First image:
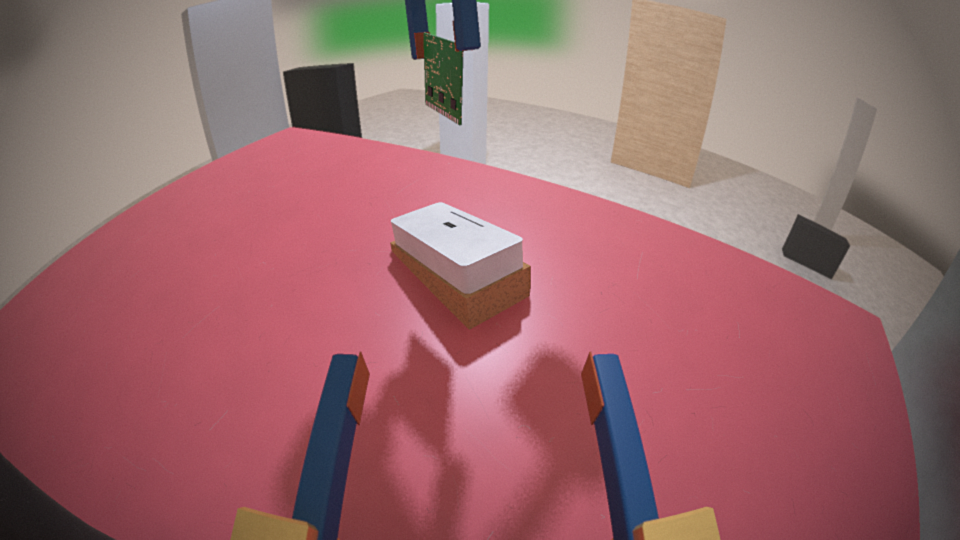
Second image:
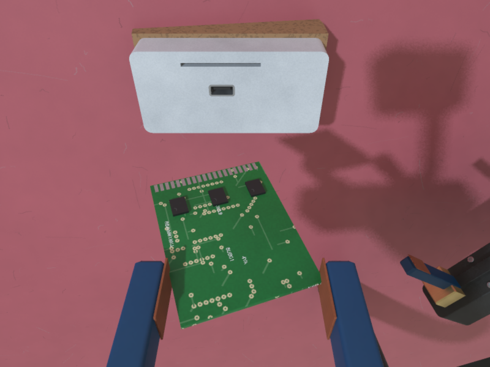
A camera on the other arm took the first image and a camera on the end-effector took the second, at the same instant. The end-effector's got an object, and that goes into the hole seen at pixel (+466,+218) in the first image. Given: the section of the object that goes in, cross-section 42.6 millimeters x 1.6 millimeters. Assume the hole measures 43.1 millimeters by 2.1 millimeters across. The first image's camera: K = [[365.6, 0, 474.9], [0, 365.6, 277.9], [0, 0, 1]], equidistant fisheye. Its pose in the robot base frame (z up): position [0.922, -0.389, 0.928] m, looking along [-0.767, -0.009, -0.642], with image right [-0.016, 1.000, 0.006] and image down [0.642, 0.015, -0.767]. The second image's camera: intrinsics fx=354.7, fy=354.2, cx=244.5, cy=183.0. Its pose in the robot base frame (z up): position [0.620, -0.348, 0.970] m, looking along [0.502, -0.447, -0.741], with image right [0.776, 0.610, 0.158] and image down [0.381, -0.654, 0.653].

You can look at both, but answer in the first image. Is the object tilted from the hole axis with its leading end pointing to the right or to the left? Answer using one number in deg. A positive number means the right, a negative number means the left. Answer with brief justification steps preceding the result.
Leading end at (442, 114)
50 mm back along its center line: (442, 44)
If it were straight, that would be at (434, 43)
The difference has a component of 8.0 px to the right
At about 1.59 px/mm, that's 8.0 / 1.59 = 5.0 mm
Its tail end leans asin(5.0 / 50) = 6° that way, so its leading end points to the left
=> -6
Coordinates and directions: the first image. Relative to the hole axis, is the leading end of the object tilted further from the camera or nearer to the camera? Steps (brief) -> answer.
If it were straight, the object would be seen about 84° from end-on
It's seen about 65° from end-on
Its tail end leans 84 - 65 = 19° nearer to the camera, so its leading end points further from the camera
=> Further
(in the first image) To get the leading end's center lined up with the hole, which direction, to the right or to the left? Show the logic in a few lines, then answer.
Leading end at (442, 114), hole at (466, 218)
Gap along the axis ≈ 81.3 mm
Pushed straight in, it lands at (455, 221)
Its miss has a component of 10.8 px to the left
Scale that way ≈ 1.32 px/mm
Offset = 10.8 / 1.32 = 8.2 mm
=> Right
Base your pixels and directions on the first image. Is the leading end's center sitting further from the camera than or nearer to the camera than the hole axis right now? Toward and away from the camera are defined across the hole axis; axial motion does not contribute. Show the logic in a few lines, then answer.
The first image: leading end at (442, 114), hole at (466, 218)
The second image: leading end at (206, 174), hole at (220, 64)
Let g be the gap along the axis, d the offset away from the first image's camera, and s the offset to the right in the first image
s ≈ -8.2 mm
In the first image it looks 73.5 mm out along the axis: 0.92 g + 0.39 d + 0.01 s = 73.5
In the second image it looks -0.1 mm across the axis (right is positive): -0.92 d + 0.39 s = -0.1
Solving: g = 81.4 mm, d = -3.4 mm
=> Nearer
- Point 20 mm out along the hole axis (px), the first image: (463, 194)
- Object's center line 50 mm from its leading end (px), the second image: (250, 290)
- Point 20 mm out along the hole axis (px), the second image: (218, 81)
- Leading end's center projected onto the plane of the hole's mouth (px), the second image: (218, 80)
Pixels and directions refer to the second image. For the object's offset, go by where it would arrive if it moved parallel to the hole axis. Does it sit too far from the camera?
Yes.
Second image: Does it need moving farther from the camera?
No.
